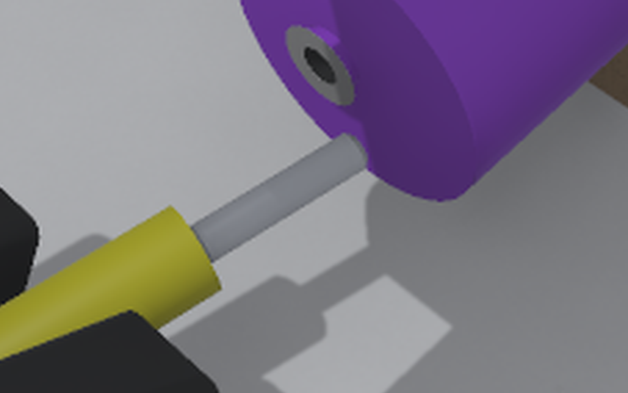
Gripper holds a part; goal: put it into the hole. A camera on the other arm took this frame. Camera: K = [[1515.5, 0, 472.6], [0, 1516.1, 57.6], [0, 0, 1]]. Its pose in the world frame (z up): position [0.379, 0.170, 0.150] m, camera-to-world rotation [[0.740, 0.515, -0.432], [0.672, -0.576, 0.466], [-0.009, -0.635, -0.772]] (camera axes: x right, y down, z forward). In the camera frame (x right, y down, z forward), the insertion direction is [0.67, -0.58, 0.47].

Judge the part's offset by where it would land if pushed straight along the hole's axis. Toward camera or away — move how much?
5.5 mm away from the camera.

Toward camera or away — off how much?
5.5 mm toward the camera.

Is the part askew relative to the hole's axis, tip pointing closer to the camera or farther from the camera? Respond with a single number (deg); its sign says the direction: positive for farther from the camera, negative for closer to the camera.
-8.9

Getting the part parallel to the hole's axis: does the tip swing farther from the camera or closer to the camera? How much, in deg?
8.9 degrees farther

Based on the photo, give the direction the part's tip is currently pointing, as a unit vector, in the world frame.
[0.21, 0.98, 0.05]
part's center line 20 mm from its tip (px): x=176, y=259
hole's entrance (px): x=320, y=66

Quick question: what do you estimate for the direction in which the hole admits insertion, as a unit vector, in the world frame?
[0.00, 1.00, 0.00]
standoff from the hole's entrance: 4.6 mm
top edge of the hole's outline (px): x=305, y=48
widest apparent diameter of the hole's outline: 46 px
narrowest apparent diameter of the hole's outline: 18 px
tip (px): x=359, y=147
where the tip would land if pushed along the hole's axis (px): x=393, y=119

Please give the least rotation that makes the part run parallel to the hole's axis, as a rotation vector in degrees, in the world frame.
[-3, 0, 12]

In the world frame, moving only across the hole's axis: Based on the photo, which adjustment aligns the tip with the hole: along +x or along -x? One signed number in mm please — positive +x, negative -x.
-10.2
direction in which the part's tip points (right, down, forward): [0.81, -0.49, 0.32]

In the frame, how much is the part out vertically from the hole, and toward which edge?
8.6 mm, toward the bottom edge

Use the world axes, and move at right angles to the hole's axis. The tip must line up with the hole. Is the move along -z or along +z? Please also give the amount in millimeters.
0.2 mm -z
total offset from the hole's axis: 10.2 mm
